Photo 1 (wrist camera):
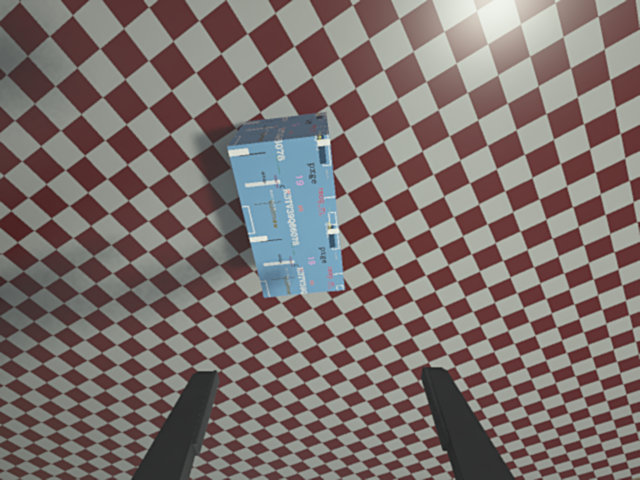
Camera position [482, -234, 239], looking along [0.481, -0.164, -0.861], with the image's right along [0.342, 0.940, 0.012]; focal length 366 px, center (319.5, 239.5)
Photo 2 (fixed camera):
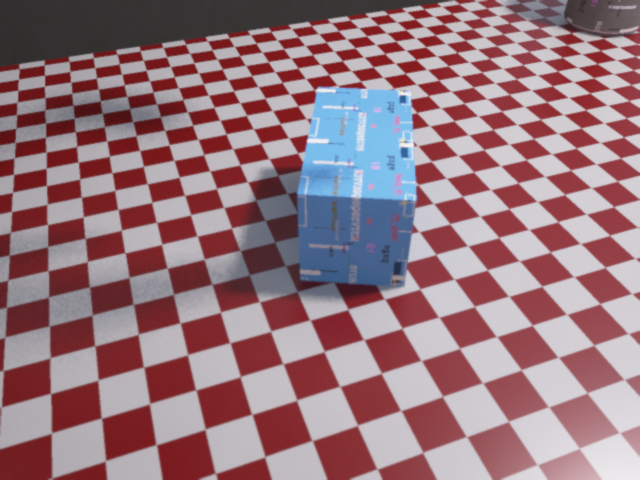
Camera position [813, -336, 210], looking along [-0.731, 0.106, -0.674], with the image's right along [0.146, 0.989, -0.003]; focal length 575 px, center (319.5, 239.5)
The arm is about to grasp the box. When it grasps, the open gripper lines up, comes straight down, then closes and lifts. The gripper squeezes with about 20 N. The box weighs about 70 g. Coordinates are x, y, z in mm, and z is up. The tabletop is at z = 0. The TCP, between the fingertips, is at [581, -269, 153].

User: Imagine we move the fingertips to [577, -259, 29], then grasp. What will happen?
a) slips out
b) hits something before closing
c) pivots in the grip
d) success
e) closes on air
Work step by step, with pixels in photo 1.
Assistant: Open fingertips: [272, 204] and [385, 203]
Their height above the table: 29 mm
Way in: a finger hits the box at [266, 227].
Answer: b

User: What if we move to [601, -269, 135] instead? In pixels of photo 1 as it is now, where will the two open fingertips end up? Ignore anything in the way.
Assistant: [249, 369] and [419, 366]

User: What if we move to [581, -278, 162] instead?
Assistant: [185, 405] and [399, 402]

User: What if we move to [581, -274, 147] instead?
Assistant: [208, 366] and [403, 363]

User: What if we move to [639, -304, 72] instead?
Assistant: [241, 341] and [354, 339]
